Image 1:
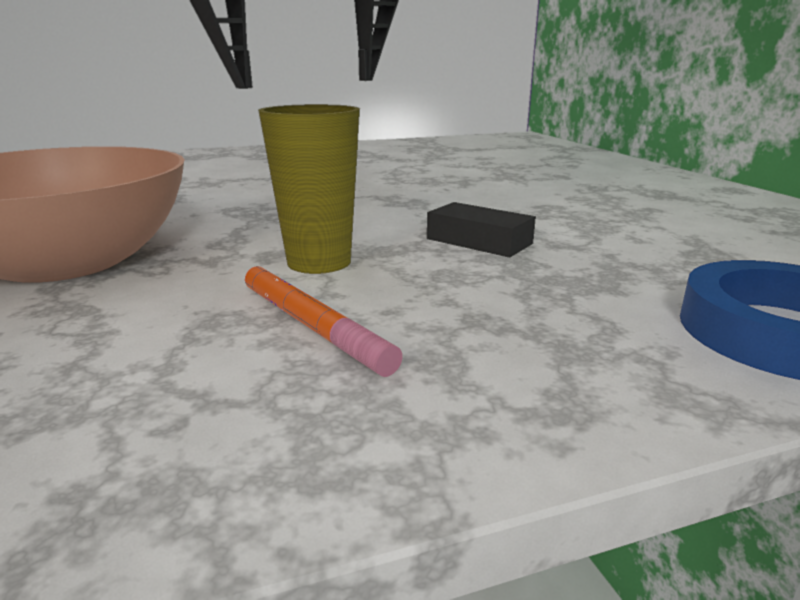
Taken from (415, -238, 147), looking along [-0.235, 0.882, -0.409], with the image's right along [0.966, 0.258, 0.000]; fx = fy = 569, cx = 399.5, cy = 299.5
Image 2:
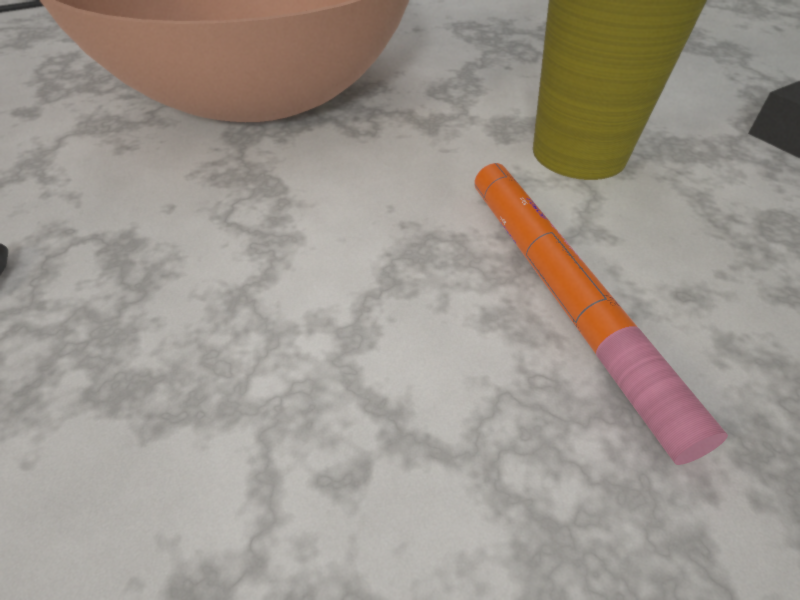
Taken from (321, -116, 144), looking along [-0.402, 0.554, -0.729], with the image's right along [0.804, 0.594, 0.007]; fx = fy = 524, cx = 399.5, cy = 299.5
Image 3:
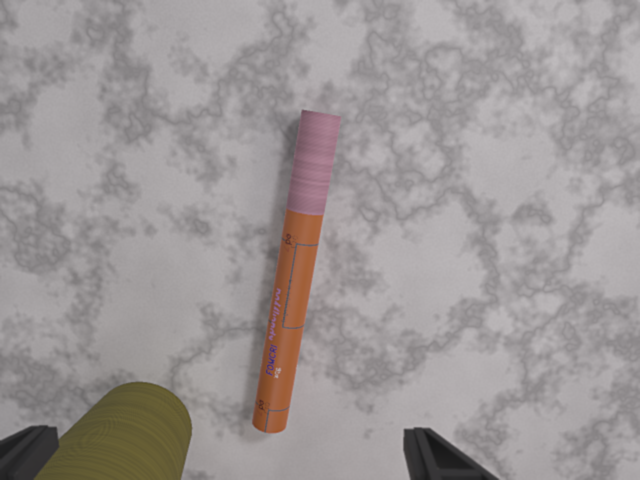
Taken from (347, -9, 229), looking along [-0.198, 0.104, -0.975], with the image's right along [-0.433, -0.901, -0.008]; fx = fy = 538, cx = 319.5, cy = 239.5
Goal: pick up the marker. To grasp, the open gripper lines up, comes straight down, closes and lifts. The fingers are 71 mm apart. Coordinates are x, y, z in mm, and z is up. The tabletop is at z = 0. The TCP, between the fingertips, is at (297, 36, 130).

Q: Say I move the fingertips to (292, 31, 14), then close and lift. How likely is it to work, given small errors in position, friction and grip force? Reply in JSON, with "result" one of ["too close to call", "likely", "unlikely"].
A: {"result": "unlikely"}
